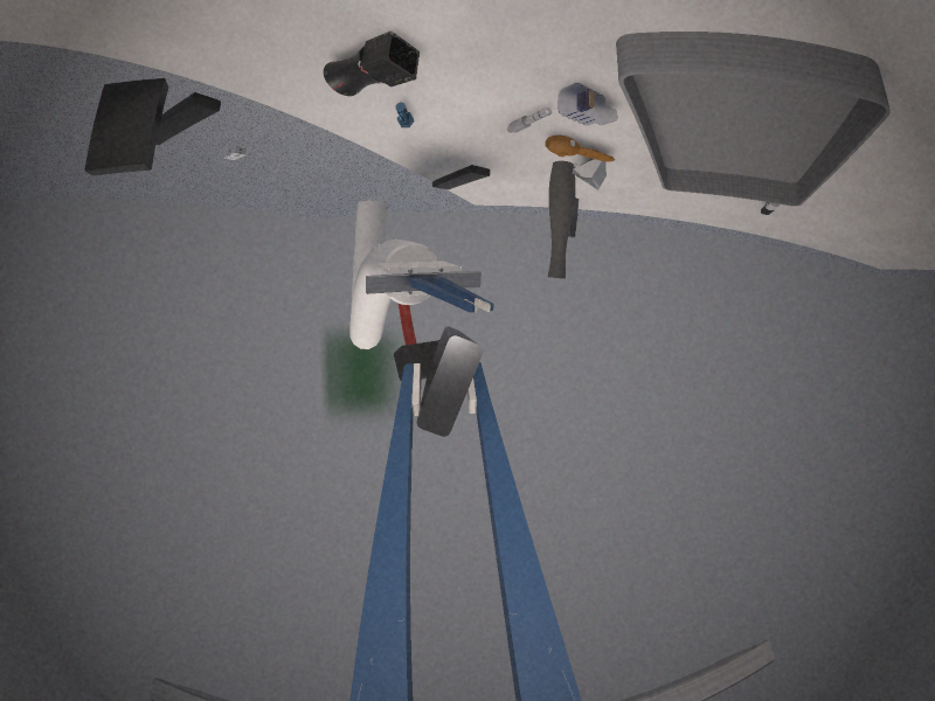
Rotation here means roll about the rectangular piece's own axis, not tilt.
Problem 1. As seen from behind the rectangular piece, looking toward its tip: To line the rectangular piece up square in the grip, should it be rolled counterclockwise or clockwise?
Counterclockwise
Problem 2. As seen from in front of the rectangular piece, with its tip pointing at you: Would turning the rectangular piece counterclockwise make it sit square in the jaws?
No
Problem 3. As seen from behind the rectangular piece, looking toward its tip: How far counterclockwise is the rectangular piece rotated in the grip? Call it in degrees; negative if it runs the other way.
-24
